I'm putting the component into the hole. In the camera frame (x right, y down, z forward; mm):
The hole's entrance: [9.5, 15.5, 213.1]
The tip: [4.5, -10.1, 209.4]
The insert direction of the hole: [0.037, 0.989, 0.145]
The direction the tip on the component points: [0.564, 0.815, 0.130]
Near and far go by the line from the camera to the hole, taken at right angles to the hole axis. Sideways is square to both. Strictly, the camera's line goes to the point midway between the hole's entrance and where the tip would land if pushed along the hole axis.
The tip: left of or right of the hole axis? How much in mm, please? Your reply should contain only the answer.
Left, 4 mm
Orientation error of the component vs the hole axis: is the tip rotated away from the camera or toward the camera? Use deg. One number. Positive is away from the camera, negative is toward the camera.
2
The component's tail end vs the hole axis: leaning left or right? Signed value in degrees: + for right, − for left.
-32
